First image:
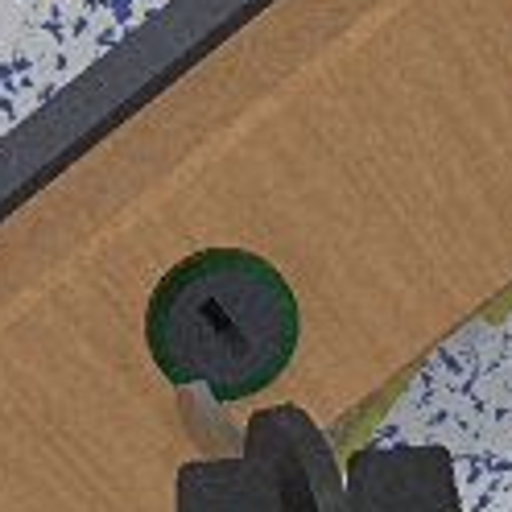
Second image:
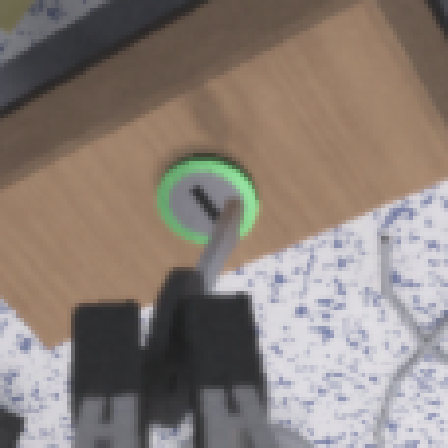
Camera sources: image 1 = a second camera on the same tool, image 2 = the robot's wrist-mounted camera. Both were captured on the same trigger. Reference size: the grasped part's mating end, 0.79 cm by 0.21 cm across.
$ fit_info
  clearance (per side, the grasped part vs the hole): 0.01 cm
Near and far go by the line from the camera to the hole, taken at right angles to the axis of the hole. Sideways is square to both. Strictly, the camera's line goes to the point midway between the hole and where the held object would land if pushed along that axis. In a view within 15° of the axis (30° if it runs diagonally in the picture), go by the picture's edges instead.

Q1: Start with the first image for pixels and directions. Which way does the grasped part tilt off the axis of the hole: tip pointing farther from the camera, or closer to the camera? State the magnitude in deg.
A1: 4° closer

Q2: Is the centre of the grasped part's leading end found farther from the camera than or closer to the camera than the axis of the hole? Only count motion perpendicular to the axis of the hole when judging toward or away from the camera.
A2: farther

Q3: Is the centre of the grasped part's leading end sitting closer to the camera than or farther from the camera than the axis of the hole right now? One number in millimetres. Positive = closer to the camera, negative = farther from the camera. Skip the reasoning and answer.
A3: -1.4

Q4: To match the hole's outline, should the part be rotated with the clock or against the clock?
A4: against

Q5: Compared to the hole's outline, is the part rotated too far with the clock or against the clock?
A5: with

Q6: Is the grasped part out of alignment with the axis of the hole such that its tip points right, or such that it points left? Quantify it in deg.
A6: 5° left

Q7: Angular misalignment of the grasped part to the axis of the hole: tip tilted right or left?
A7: left
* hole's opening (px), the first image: (224, 328)
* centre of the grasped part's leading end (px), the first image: (183, 394)
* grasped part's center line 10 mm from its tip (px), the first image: (211, 425)
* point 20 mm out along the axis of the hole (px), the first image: (263, 385)
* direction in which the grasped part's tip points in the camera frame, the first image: [-0.39, -0.45, 0.81]
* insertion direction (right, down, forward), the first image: [-0.28, -0.45, 0.85]
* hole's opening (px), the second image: (206, 204)
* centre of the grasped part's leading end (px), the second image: (238, 208)
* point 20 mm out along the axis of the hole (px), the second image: (188, 273)
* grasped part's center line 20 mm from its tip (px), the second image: (208, 277)
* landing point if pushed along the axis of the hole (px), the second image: (243, 184)
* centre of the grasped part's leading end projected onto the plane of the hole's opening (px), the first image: (172, 373)
